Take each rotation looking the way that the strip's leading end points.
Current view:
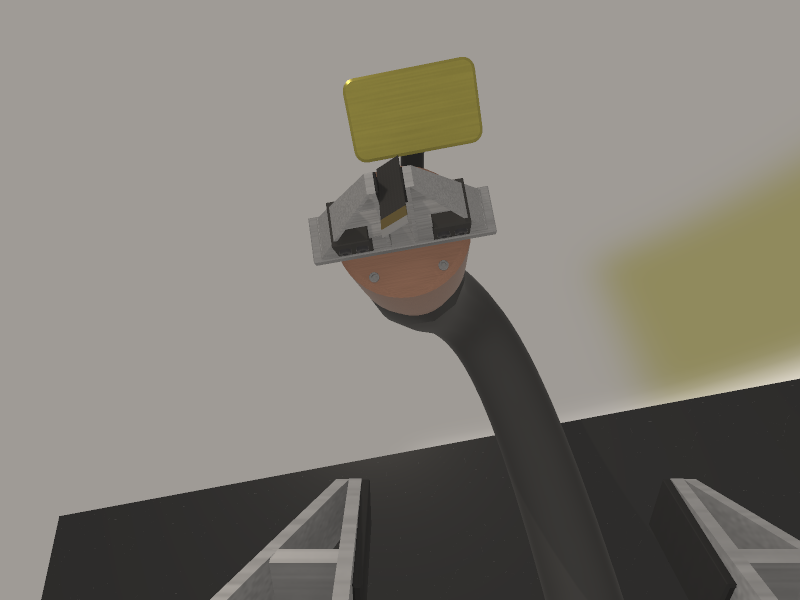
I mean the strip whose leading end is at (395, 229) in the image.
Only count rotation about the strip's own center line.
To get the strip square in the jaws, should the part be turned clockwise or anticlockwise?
Anticlockwise
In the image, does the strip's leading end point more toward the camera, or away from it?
Toward
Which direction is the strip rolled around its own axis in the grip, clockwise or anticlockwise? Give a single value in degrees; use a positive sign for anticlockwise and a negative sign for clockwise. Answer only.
-25
